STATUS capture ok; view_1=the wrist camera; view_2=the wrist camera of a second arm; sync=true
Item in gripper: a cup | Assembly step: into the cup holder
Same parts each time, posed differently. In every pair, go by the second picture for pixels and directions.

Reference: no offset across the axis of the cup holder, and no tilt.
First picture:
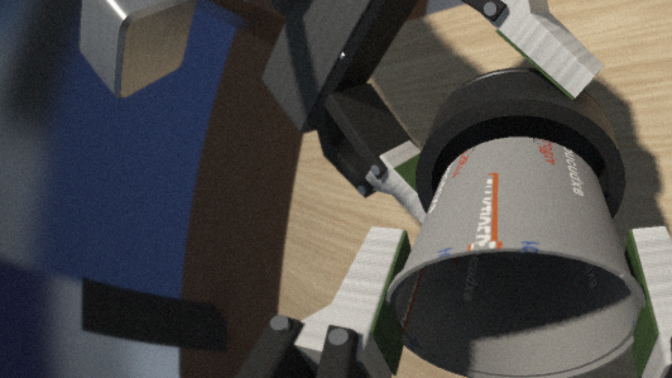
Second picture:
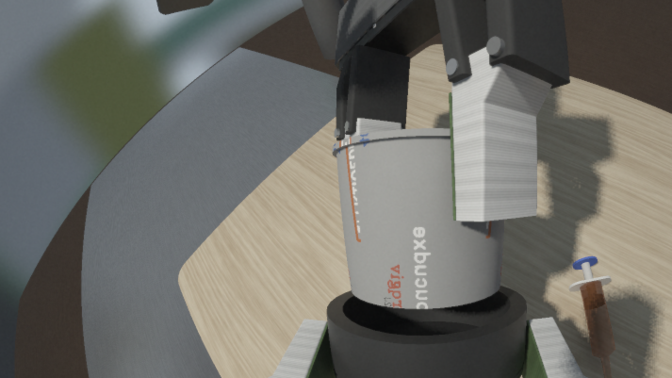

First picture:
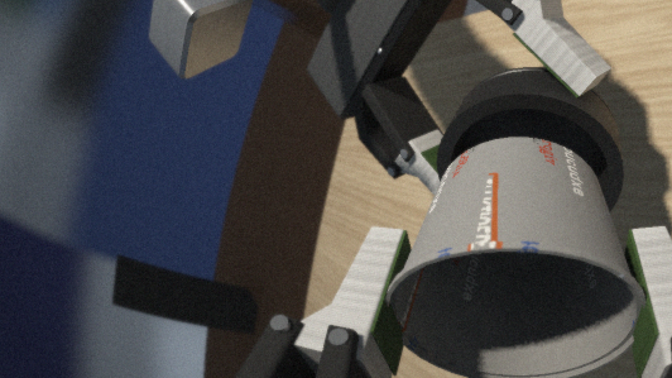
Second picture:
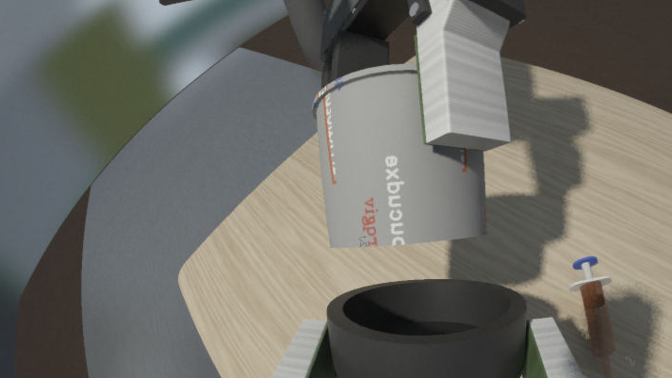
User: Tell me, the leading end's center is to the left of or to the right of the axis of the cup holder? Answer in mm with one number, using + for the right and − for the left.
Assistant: -5.5
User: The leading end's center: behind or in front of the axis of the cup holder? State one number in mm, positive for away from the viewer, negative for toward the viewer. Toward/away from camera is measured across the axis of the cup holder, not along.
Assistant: -3.5
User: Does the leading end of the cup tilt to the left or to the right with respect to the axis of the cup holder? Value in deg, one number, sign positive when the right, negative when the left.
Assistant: 3
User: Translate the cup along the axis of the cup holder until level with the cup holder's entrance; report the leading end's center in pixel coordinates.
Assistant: (411, 305)

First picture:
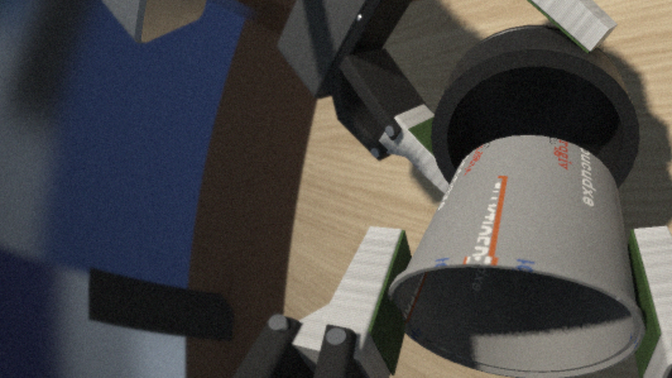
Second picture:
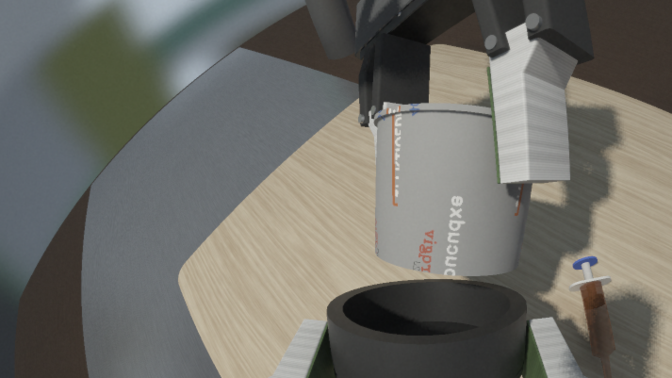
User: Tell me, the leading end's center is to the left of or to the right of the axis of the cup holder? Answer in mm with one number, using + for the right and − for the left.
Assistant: 8.3
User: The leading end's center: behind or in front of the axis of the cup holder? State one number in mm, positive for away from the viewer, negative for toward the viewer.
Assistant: 6.2
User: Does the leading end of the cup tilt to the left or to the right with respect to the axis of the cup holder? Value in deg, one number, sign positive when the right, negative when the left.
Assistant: -7
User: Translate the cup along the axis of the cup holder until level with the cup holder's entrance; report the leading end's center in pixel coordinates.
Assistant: (448, 296)
